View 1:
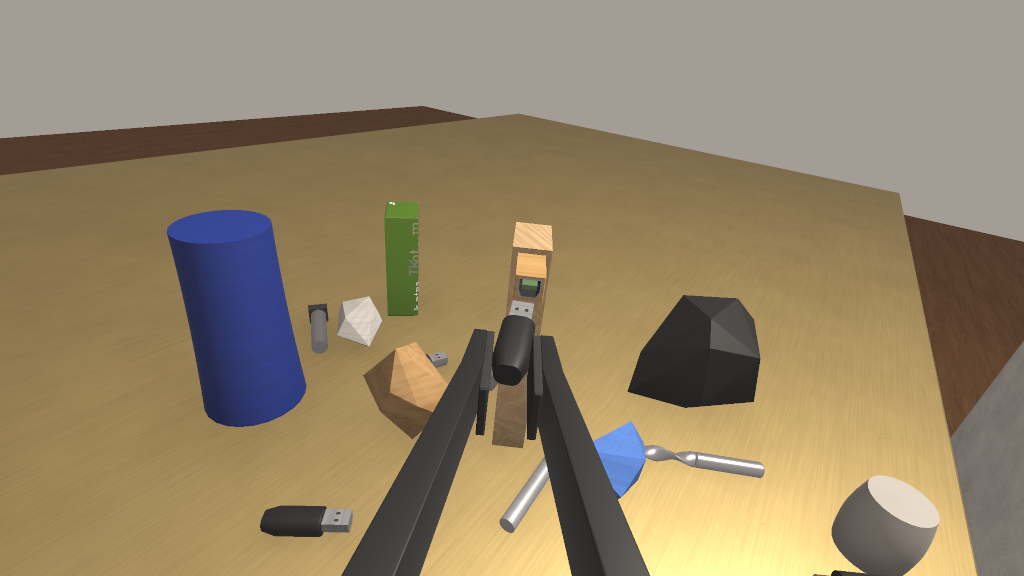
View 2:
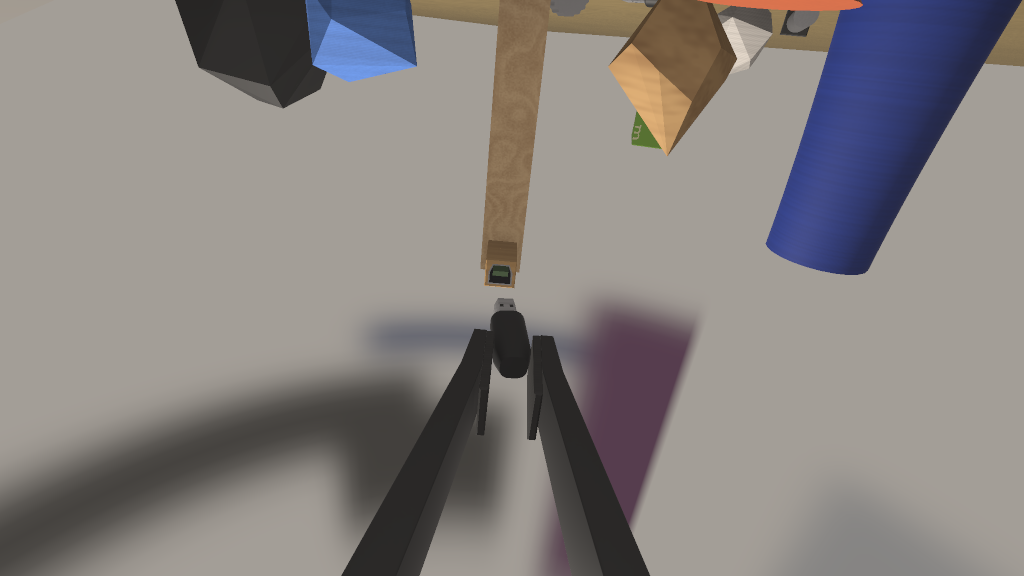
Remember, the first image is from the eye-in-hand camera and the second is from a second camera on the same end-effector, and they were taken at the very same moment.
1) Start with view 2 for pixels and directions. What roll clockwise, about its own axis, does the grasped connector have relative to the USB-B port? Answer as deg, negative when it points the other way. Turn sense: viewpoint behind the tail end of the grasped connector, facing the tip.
0
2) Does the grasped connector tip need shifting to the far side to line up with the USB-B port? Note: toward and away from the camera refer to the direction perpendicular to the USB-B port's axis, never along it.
No
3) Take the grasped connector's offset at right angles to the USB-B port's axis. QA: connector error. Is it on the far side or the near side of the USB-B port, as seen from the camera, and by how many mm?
Far side, 2.6 mm
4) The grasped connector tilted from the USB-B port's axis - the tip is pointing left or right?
Left
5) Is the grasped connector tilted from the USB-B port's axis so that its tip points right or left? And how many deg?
5 degrees left
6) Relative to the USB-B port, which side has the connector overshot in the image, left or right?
Right
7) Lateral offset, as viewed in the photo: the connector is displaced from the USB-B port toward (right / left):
Right
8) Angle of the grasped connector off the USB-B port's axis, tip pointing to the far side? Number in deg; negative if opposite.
1
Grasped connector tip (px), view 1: [522, 309]
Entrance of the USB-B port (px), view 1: [529, 288]
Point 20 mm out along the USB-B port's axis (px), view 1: [528, 313]
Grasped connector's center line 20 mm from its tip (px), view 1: [515, 340]
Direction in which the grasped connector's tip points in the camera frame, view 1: [0.14, -0.48, 0.86]
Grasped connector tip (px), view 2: [504, 306]
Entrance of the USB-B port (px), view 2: [500, 274]
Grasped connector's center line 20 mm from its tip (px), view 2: [508, 335]
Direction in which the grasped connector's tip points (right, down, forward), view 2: [-0.09, -0.45, 0.89]
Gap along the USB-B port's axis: 21.8 mm
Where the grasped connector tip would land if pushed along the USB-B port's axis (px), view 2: [505, 280]
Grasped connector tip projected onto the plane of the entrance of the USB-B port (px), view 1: [524, 282]
